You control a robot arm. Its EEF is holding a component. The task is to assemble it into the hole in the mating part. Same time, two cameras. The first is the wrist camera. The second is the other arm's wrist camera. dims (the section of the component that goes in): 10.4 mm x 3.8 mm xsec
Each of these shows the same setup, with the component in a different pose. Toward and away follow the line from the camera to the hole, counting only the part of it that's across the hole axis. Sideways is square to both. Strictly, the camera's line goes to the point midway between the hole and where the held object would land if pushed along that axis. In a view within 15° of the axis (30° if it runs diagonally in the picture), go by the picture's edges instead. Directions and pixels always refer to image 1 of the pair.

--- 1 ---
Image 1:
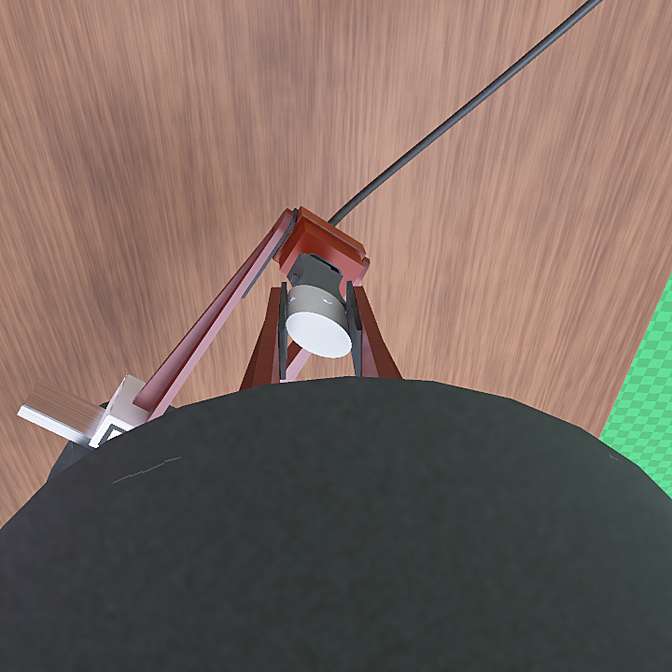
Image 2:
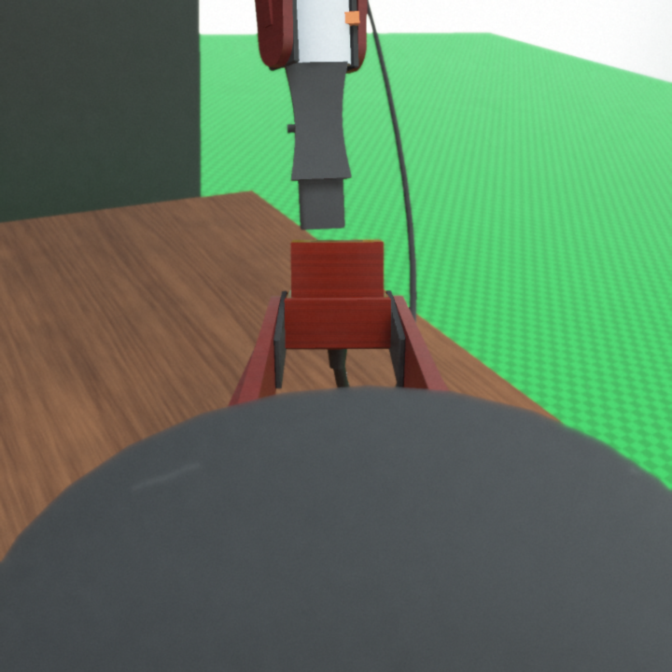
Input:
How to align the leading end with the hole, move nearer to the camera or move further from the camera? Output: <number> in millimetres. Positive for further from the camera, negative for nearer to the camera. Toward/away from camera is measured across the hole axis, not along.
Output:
2.5

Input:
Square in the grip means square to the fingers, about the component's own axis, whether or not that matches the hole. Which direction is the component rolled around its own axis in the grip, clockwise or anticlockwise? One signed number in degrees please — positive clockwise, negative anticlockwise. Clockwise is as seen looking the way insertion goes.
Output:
30

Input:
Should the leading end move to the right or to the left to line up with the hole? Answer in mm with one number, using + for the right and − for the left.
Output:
2.1

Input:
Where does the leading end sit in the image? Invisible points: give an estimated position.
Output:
[314, 264]

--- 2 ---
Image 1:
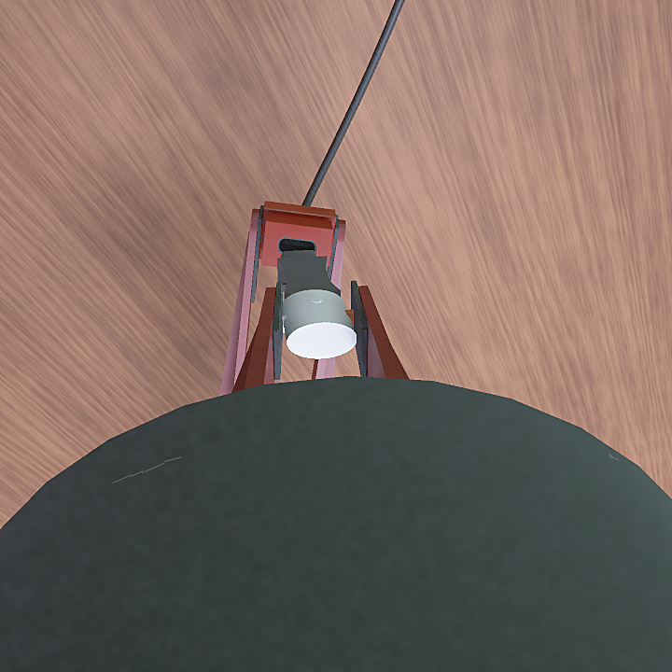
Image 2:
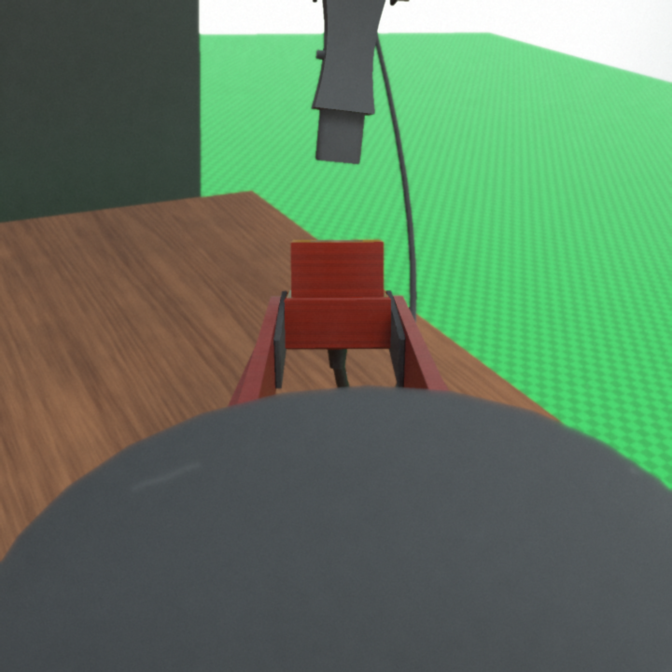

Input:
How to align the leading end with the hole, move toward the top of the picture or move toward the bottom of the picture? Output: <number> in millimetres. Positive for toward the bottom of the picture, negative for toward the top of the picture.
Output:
2.1

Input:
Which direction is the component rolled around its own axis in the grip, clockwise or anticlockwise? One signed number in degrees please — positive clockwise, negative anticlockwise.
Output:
0

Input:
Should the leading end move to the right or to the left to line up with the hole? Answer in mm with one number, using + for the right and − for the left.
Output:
-0.6

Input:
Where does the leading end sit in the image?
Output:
[298, 256]

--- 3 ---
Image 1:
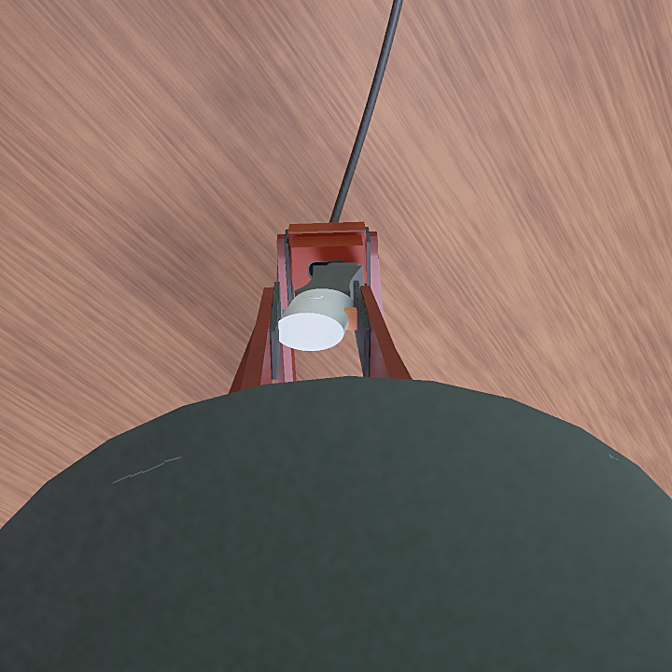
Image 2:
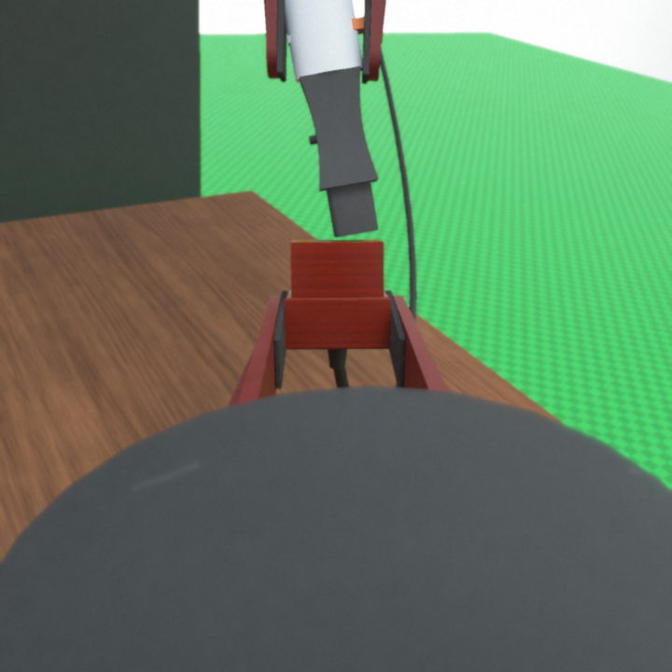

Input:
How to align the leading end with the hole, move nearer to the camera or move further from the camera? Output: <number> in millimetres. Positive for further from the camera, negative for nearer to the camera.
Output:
0.5

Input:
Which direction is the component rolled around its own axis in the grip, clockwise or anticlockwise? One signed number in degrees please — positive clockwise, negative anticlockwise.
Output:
-2

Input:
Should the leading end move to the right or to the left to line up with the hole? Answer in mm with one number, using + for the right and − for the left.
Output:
-4.6

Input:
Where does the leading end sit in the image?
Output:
[343, 268]

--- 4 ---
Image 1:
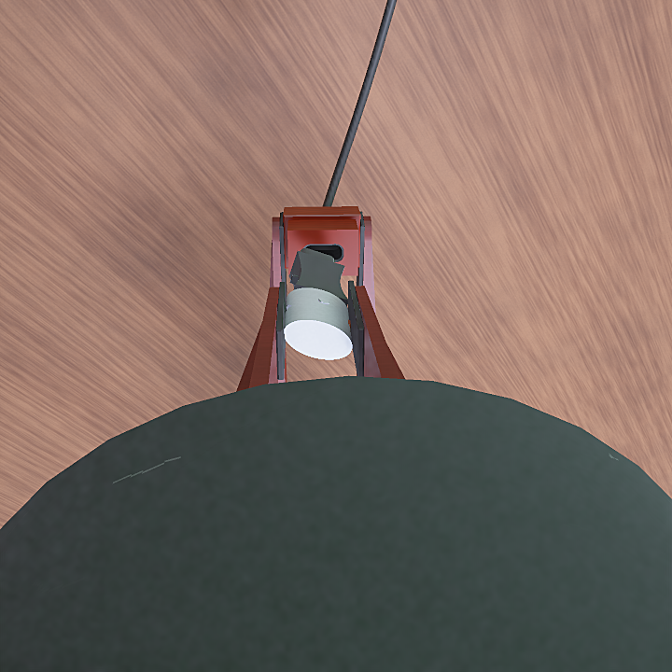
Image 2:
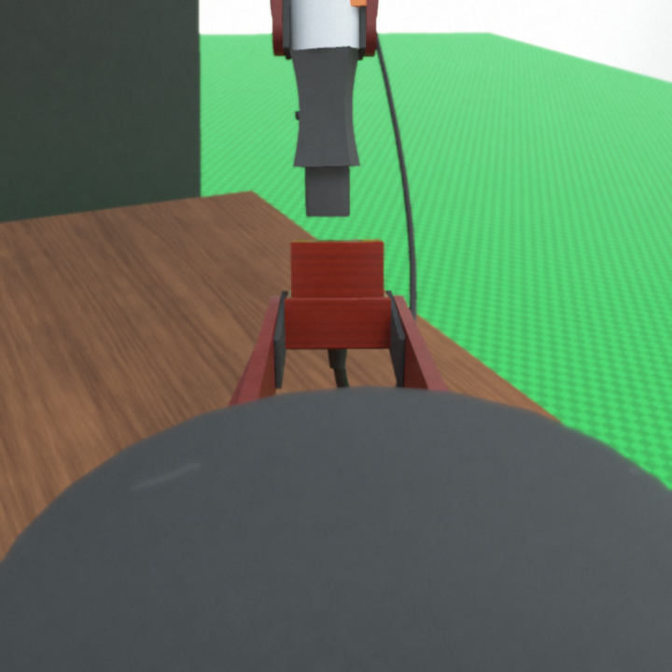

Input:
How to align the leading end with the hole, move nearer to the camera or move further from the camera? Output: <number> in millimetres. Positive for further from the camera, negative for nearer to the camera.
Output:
0.5

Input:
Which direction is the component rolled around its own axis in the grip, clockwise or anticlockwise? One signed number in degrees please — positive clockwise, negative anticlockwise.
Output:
19

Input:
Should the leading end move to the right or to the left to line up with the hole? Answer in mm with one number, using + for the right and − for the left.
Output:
2.0

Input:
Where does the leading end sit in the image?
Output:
[316, 257]

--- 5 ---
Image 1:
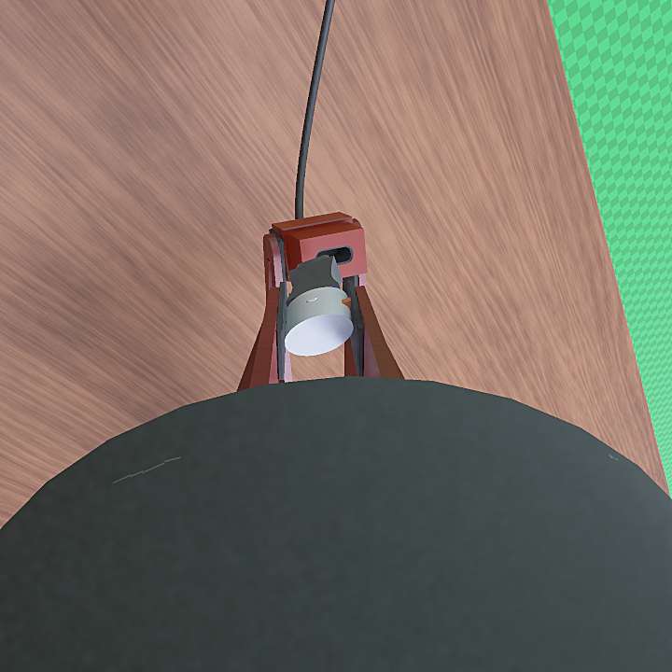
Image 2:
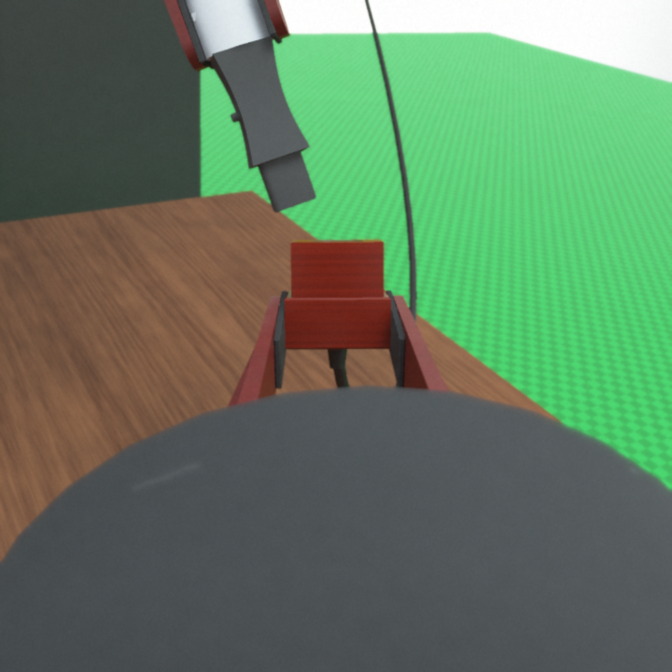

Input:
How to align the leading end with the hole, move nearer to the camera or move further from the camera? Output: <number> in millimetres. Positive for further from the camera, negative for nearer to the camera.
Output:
8.0

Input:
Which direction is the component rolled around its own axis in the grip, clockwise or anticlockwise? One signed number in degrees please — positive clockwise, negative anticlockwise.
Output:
-19

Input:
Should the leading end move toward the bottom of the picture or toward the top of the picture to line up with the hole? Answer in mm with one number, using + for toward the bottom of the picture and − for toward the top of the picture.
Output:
-5.1

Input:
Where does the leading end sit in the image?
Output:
[314, 264]
